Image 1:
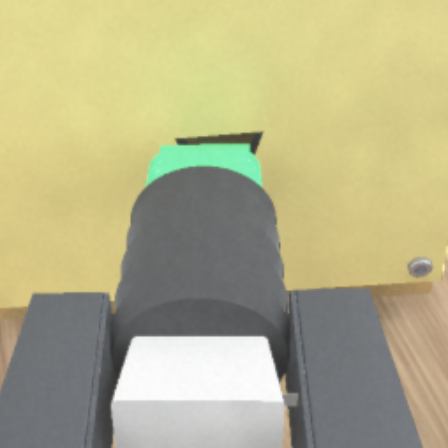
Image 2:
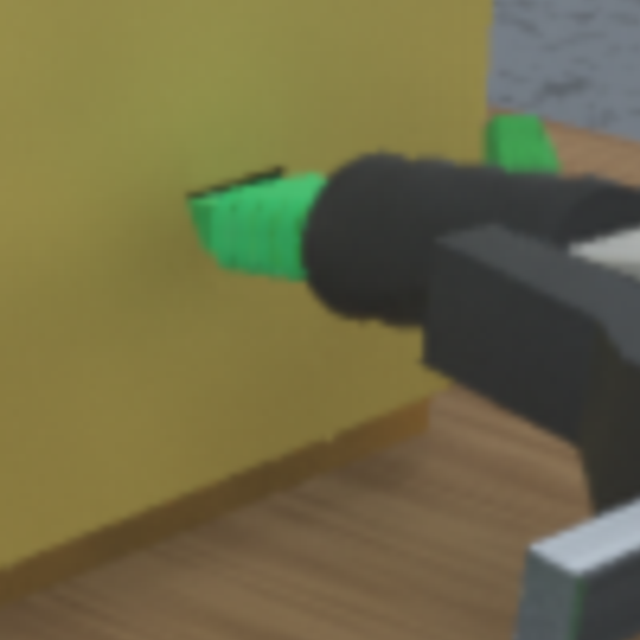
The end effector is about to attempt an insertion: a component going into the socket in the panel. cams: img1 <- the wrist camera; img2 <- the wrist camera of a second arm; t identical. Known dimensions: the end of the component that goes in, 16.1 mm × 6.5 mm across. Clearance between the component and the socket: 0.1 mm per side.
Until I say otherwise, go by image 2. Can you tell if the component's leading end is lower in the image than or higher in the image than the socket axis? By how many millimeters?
lower, 1.4 mm

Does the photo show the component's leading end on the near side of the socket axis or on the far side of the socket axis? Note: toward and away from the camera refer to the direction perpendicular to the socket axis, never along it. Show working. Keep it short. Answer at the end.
Image 2: leading end at (235, 216), socket at (236, 204)
Image 1: leading end at (204, 160), socket at (220, 150)
Let g be the gap along the axis, d the offset away from image 2's camera, and s the offset downward in image 2
s ≈ 1.4 mm
In image 2 it looks 0.4 mm out along the axis: 0.73 g + 0.69 d = 0.4
In image 1 it looks -2.9 mm across the axis (right is positive): 0.88 d - 0.47 s = -2.9
Solving: g = 3.0 mm, d = -2.5 mm
=> near side

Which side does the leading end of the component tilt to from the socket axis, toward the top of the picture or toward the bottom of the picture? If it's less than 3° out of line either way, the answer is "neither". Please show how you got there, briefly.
Leading end at (235, 216)
50 mm back along its center line: (545, 261)
If it were straight, that would be at (543, 355)
The difference has a component of 85.5 px toward the top of the picture
At about 9.35 px/mm, that's 85.5 / 9.35 = 9.1 mm
Its rear end leans asin(9.1 / 50) = 10° that way, so its leading end points toward the bottom of the picture
=> down

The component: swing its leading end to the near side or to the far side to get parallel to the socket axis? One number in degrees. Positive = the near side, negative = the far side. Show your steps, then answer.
If it were straight, the component would be seen about 47° from end-on
It's seen about 42° from end-on
Its rear end leans 47 - 42 = 5° to the near side, so its leading end points to the far side
=> 5

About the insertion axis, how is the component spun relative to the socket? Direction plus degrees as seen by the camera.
CW 4°

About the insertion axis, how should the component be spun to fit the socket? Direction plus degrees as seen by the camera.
CCW 4°
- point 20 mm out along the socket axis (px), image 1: (222, 220)
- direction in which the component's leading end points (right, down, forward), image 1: [0.04, -0.56, 0.82]
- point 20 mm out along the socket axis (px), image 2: (349, 255)
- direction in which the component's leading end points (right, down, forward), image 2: [-0.67, -0.11, 0.74]
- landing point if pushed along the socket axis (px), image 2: (219, 209)
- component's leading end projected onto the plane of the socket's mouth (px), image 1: (204, 151)

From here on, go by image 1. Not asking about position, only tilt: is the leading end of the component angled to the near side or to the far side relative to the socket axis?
far side

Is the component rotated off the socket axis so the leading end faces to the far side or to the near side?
far side
